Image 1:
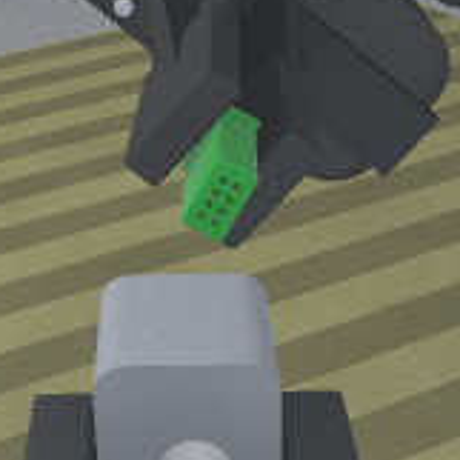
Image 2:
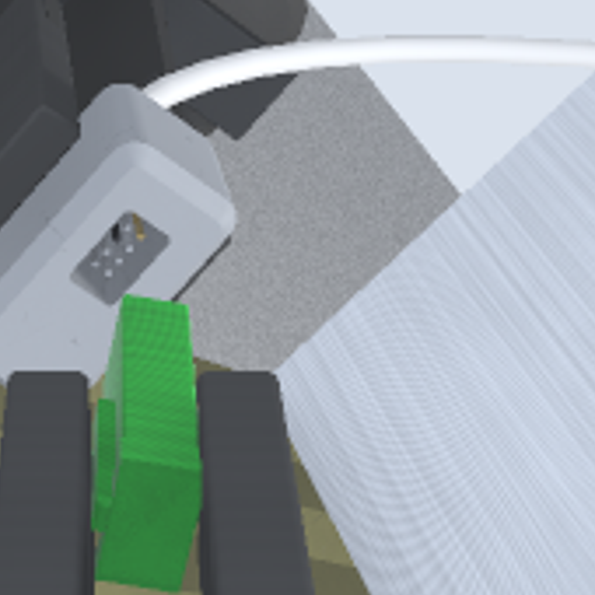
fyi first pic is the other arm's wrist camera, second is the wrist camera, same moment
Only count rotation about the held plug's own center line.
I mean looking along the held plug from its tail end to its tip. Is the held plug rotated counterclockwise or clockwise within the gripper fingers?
Clockwise
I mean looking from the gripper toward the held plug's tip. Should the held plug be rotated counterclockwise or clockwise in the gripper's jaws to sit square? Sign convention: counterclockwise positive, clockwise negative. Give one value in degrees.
12
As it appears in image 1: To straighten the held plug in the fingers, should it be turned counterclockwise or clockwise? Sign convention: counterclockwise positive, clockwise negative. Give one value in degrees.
-12
